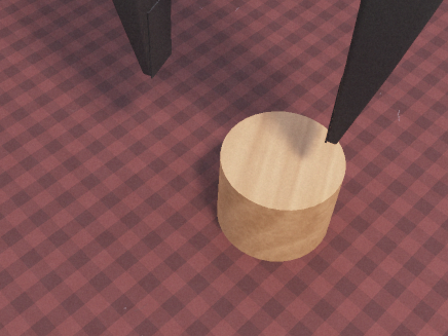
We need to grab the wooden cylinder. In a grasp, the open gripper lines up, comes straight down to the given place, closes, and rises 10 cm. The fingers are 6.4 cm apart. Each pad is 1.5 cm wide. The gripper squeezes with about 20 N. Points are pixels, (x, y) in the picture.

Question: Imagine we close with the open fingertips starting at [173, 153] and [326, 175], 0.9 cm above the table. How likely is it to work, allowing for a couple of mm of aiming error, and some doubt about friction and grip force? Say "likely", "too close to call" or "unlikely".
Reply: too close to call
